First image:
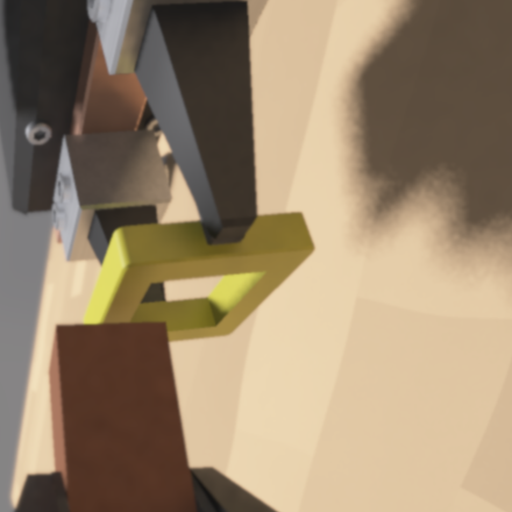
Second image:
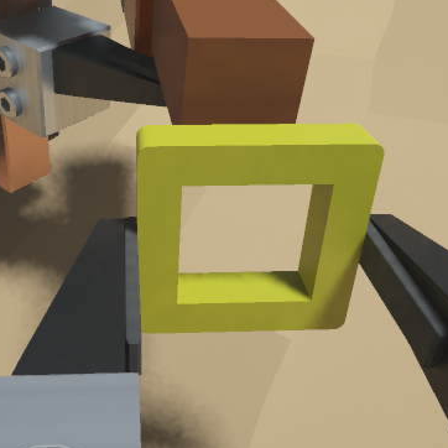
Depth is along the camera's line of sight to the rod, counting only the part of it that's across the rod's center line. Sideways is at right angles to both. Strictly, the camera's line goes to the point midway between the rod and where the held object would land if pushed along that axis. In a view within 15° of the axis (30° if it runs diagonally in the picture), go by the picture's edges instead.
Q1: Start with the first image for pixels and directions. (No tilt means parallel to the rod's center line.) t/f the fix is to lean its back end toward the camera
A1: false

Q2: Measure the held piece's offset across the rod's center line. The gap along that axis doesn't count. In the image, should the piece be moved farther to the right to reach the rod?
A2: No

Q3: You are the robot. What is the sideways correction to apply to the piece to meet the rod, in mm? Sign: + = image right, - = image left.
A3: -11.9 mm

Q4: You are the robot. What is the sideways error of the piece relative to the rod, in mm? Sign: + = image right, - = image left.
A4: +11.9 mm

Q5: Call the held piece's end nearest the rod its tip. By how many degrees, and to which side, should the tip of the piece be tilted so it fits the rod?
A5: 5° to the left

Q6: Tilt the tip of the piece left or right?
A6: Left

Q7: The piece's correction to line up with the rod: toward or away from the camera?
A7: Toward

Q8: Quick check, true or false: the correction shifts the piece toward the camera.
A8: True

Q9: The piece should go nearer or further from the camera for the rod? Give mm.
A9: Nearer, 3.9 mm.
